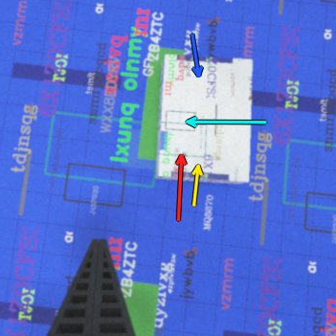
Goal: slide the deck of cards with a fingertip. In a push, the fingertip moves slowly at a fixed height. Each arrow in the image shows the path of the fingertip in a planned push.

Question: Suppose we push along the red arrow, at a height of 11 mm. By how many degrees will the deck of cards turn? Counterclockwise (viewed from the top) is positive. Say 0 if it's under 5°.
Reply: -7

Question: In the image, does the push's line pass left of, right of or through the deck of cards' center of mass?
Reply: Left of it

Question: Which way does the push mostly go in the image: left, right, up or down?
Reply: up

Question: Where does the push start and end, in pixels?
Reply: From (178, 219) to (181, 155)
